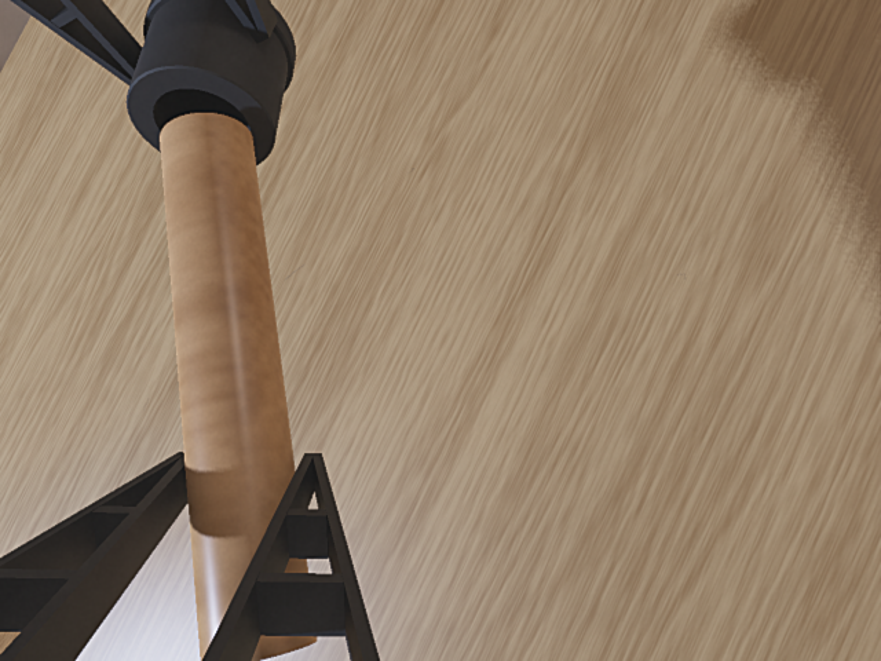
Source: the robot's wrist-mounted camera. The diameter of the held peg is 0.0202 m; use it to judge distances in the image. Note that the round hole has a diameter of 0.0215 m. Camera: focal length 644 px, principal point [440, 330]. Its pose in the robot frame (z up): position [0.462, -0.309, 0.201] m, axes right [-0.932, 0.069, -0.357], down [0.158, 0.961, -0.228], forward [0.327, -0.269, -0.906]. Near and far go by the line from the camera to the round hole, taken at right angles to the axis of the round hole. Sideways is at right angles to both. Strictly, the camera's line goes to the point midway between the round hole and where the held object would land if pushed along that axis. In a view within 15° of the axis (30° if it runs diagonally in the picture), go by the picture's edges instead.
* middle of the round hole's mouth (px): [202, 125]
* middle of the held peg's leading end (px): [207, 141]
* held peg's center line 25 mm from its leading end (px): [217, 237]
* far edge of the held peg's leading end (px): [200, 166]
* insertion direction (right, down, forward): [0.01, -0.89, 0.47]
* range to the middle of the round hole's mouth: 16.5 cm
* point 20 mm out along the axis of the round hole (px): [185, 193]
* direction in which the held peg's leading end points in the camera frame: [-0.20, -0.93, 0.30]
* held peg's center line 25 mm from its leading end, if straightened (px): [186, 229]
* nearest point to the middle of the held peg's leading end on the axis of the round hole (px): [200, 136]
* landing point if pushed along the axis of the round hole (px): [210, 130]
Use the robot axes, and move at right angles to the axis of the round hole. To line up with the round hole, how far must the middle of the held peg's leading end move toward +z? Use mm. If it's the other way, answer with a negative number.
1.8
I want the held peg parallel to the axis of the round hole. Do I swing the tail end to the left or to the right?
left
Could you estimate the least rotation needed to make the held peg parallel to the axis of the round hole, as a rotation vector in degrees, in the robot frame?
[13, 2, -8]
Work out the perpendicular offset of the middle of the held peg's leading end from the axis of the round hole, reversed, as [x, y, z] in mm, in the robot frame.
[0.6, -0.4, 1.8]
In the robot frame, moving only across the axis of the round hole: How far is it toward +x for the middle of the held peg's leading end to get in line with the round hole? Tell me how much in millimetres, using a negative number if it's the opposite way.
0.6
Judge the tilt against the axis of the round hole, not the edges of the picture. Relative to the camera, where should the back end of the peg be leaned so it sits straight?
Toward the camera
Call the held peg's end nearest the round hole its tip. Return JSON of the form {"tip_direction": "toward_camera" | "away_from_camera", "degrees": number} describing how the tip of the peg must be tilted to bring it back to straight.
{"tip_direction": "away_from_camera", "degrees": 3}
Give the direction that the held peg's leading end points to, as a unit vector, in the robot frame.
[0.13, -0.99, 0.01]
